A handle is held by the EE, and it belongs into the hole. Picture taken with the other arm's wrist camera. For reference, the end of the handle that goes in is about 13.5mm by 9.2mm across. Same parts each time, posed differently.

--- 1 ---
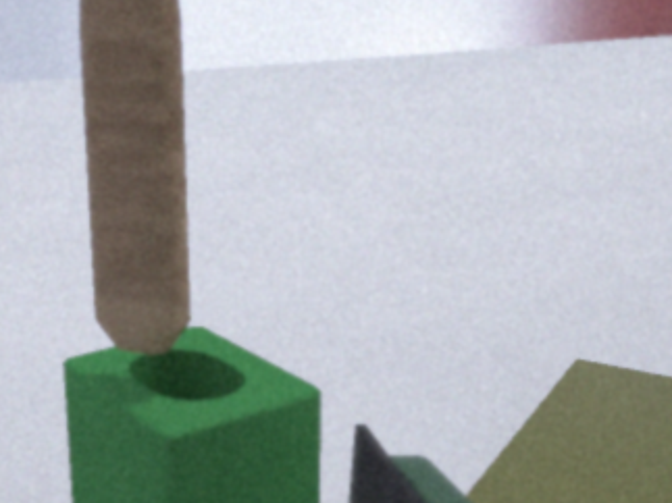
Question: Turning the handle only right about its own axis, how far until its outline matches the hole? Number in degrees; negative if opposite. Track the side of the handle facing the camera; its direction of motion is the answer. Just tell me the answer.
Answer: -38
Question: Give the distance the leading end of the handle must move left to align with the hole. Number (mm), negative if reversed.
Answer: -5.7
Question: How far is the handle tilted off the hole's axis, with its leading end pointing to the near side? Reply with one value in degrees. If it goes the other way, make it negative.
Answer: 0

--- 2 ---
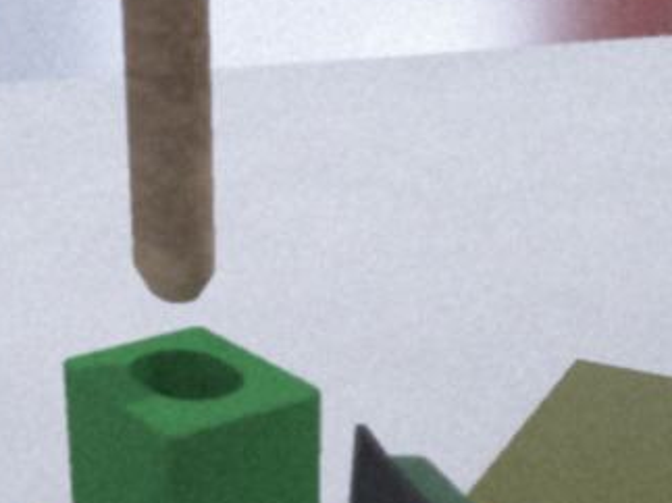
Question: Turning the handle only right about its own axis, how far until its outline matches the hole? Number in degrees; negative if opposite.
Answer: 2
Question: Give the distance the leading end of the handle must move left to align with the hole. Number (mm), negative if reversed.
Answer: -1.1
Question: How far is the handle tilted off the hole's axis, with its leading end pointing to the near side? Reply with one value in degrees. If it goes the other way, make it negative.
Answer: -2

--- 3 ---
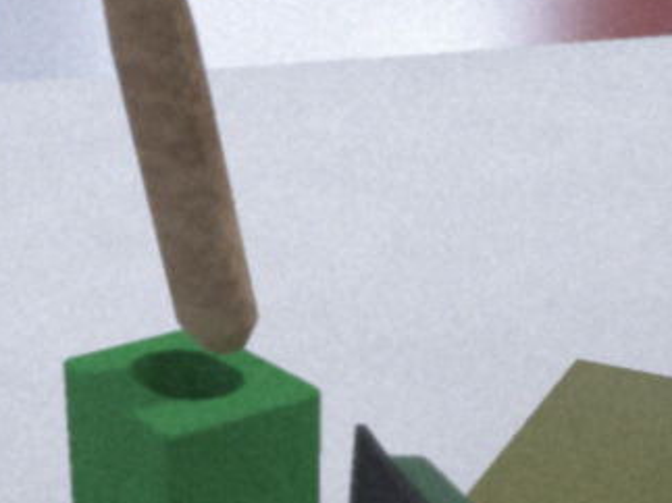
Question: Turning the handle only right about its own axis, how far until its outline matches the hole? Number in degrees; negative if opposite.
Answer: 0
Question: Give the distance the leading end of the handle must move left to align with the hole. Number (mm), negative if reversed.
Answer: 5.3
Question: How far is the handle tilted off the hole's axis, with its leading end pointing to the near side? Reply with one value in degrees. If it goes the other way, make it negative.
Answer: -5

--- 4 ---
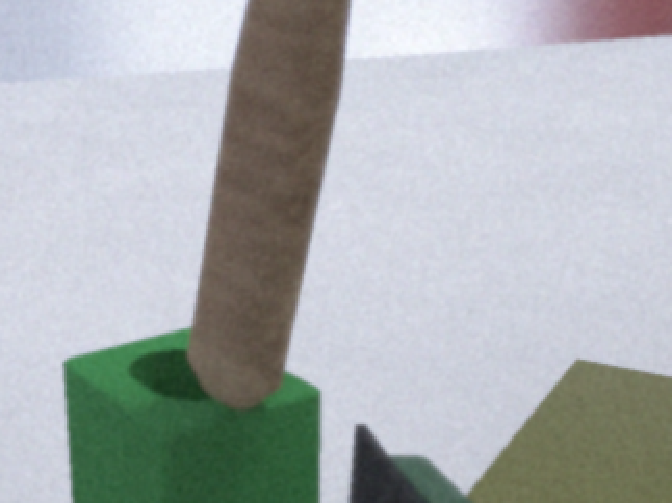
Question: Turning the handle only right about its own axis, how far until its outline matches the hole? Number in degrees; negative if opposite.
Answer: -13
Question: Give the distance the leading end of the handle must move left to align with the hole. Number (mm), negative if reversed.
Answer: 6.0
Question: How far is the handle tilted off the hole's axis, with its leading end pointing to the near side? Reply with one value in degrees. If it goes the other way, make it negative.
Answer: -10
